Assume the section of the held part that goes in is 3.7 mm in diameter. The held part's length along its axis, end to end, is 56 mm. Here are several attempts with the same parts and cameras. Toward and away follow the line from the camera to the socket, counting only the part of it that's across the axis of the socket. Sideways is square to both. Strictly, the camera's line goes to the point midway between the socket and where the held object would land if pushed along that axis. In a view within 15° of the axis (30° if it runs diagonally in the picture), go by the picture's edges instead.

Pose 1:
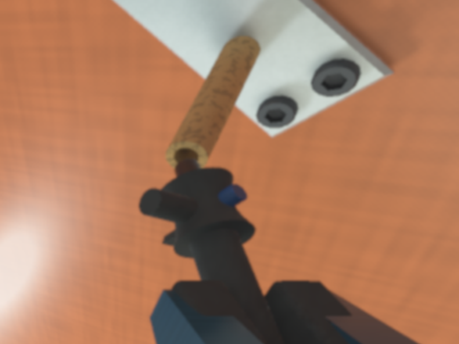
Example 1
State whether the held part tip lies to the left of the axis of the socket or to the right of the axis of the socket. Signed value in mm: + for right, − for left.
0.5
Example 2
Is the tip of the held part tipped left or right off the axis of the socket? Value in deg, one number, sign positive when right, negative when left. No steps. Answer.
-34
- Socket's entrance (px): [186, 157]

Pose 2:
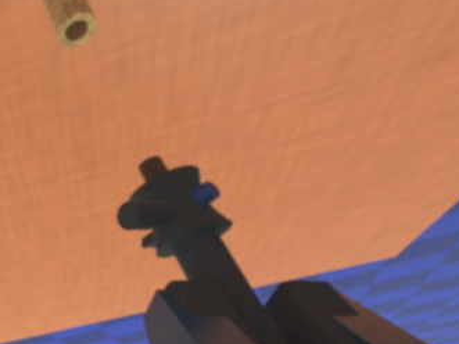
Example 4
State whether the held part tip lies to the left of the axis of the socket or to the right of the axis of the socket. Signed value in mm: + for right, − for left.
2.4
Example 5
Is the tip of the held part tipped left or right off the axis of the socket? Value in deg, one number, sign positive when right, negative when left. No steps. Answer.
-6
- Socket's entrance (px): [76, 30]

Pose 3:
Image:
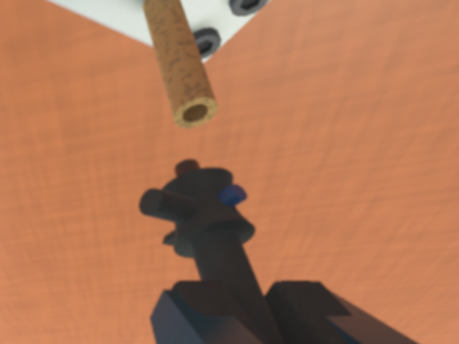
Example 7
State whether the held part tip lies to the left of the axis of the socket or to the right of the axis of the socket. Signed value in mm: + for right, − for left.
-3.4
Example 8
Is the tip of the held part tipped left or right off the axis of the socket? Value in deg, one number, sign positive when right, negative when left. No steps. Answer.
-3
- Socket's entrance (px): [195, 113]

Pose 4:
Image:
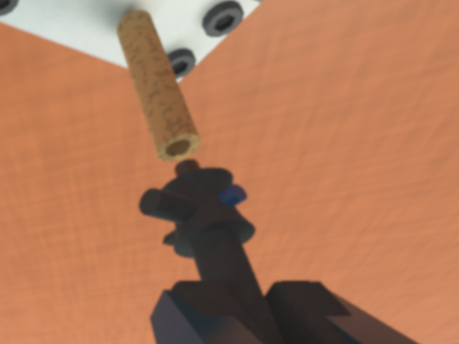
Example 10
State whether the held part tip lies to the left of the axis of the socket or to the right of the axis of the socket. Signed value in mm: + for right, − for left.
0.1
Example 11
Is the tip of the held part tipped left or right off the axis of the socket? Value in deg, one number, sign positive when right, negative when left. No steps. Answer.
0
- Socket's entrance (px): [178, 148]

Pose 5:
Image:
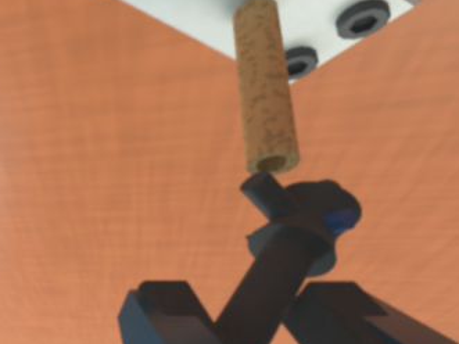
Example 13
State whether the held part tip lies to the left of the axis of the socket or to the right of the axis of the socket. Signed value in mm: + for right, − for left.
6.1
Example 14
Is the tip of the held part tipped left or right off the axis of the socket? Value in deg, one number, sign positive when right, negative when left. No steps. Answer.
22
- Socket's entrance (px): [272, 163]
